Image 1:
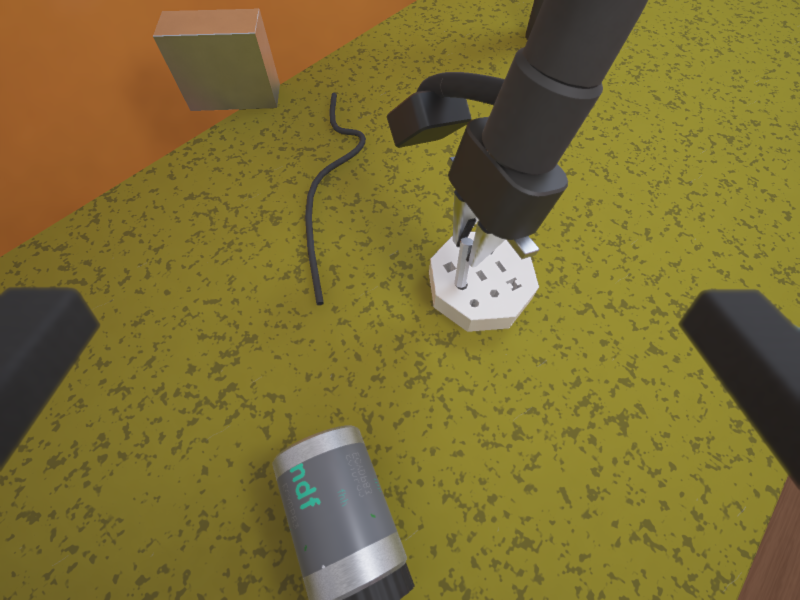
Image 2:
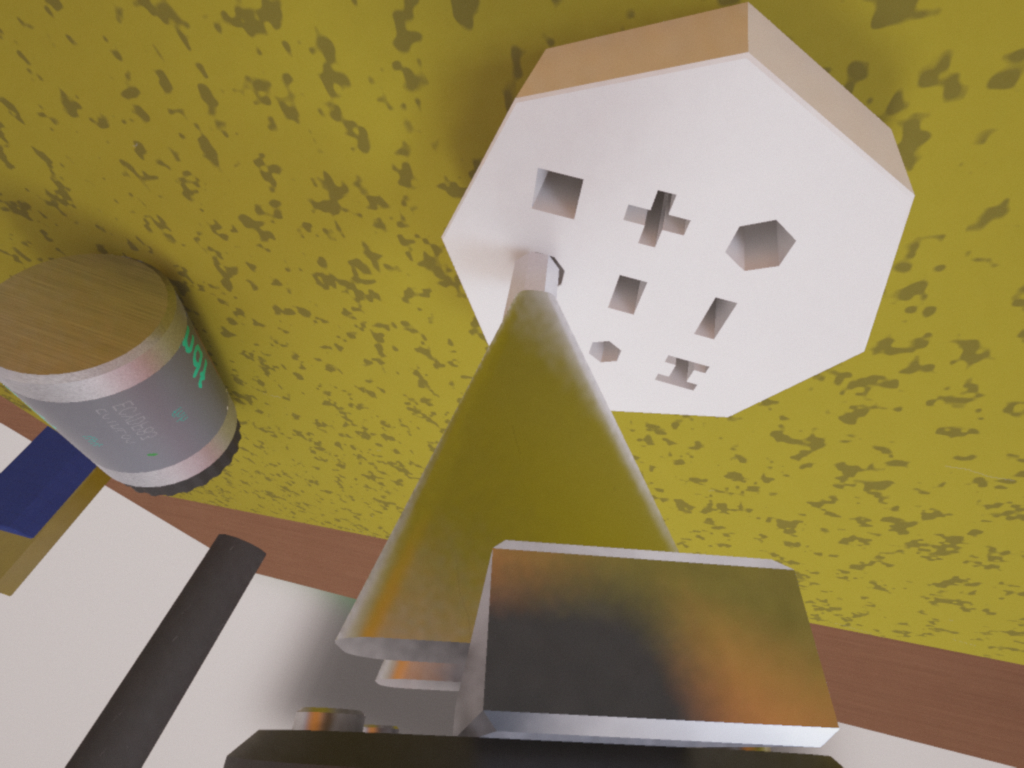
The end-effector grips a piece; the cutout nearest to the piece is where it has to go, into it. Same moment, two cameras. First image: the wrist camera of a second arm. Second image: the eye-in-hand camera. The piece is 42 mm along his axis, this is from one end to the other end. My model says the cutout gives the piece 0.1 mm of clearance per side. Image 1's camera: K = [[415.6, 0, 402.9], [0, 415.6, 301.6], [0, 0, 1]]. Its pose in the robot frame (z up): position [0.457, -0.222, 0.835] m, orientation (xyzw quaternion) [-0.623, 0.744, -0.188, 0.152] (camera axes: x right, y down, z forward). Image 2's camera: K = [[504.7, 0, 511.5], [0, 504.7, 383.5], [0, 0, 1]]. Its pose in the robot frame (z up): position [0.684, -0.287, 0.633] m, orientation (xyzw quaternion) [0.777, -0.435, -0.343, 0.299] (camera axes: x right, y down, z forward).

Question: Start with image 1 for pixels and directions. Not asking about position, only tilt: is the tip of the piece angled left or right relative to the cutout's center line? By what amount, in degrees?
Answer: right, 4°
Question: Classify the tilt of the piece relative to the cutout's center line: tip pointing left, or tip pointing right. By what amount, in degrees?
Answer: right, 4°
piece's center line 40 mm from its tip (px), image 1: (466, 243)
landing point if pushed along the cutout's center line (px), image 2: (537, 268)
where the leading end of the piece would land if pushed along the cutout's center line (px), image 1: (460, 284)
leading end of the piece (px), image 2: (535, 272)
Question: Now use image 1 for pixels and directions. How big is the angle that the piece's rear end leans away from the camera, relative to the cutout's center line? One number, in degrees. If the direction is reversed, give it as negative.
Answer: +16
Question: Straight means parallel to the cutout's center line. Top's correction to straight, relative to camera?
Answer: 16° toward the camera.
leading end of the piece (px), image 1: (460, 283)
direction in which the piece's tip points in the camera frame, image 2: [0.11, -0.63, 0.77]
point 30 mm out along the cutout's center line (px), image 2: (501, 379)
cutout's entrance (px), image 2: (541, 272)
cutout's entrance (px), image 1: (461, 284)
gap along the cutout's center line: 1.4 mm
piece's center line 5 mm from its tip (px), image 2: (533, 283)
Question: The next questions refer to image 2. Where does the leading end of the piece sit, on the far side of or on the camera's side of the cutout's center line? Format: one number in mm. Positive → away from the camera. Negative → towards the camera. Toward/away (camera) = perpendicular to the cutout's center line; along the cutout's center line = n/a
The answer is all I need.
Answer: -0.6
